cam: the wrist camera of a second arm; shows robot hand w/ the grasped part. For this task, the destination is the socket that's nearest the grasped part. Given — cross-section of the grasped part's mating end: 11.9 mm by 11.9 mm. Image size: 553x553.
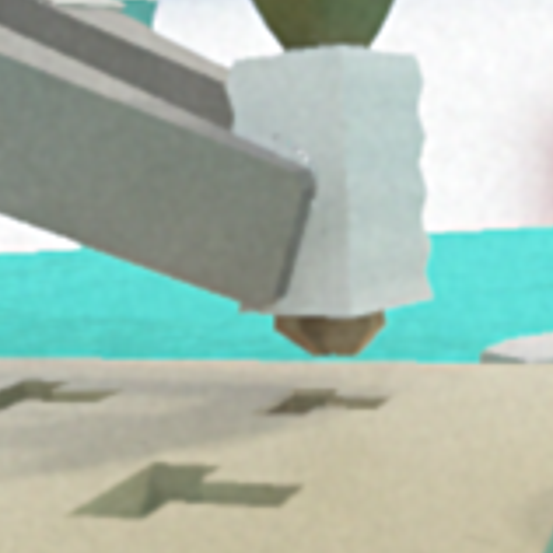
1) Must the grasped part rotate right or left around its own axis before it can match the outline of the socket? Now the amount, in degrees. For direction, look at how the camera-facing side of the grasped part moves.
right, 13.3°
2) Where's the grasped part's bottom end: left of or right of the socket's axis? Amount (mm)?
right, 1.8 mm
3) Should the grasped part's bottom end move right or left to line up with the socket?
left
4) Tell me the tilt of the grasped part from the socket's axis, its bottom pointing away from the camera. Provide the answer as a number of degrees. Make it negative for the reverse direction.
-2.2
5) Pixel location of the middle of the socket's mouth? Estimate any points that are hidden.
[326, 401]
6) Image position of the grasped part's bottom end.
[339, 355]
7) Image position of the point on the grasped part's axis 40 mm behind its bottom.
[325, 36]
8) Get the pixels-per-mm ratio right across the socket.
8.1
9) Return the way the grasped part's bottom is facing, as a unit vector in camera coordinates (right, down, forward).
[0.05, 0.99, 0.10]
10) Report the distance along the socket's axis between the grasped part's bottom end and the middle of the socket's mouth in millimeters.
4.9 mm
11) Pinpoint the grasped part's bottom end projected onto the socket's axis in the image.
[324, 362]
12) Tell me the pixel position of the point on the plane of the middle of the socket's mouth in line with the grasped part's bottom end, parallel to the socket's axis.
[341, 393]
